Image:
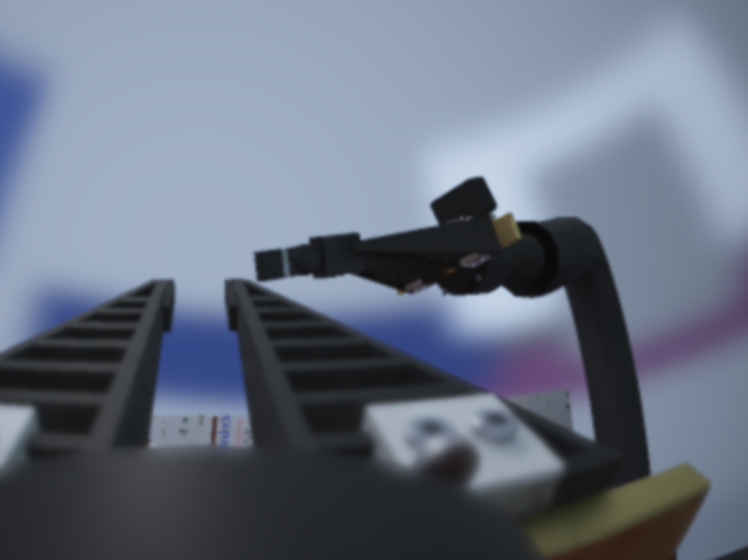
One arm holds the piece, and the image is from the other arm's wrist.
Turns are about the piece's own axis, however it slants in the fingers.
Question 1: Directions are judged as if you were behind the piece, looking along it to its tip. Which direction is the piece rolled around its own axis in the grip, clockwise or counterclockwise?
counterclockwise
